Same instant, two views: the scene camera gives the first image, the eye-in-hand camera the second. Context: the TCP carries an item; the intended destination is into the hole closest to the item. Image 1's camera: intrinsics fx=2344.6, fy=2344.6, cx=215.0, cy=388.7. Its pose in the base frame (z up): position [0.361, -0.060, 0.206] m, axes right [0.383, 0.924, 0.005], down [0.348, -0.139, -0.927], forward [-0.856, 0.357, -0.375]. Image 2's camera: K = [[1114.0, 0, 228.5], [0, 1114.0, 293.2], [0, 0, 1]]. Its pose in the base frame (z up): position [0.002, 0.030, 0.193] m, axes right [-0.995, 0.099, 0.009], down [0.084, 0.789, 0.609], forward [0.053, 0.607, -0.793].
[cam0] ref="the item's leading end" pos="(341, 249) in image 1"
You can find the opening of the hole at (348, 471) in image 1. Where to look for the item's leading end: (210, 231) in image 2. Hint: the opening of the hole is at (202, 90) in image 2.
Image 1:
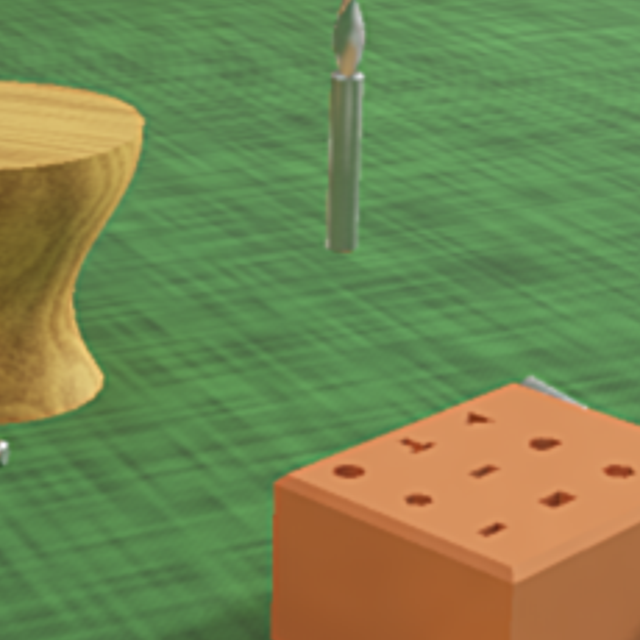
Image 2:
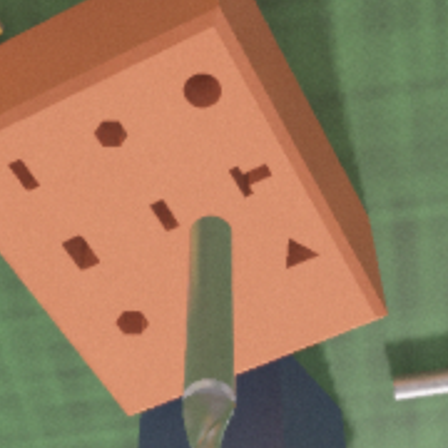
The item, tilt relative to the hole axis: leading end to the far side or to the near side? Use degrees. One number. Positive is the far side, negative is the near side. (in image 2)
-0.2
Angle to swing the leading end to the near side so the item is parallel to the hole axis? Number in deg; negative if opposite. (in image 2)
-0.2
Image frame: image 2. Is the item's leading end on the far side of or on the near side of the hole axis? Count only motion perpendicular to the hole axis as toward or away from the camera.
Near side
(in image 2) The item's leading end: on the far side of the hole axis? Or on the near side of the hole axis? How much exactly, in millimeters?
Near side, 2 mm
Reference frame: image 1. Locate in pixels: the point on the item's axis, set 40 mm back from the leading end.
(348, 23)
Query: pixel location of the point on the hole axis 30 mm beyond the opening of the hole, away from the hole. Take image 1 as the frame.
(352, 315)
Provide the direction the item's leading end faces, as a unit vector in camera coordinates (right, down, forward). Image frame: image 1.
[-0.01, 0.93, 0.38]
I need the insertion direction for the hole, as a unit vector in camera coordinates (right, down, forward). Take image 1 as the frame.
[-0.01, 0.93, 0.37]
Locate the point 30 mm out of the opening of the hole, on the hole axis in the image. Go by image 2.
(200, 193)
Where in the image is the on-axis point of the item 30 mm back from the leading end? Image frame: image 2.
(209, 392)
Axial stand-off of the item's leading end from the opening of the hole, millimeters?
42 mm
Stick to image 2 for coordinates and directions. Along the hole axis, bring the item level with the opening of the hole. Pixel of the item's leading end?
(212, 79)
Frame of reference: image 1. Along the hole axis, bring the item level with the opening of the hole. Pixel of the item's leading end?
(335, 469)
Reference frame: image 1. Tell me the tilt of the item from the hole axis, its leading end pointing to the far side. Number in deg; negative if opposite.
0.1
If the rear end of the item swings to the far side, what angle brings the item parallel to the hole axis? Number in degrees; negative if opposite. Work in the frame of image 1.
0.1
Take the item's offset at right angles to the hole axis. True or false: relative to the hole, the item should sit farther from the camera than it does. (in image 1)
False
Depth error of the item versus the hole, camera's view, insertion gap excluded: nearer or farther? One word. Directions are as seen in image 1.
farther
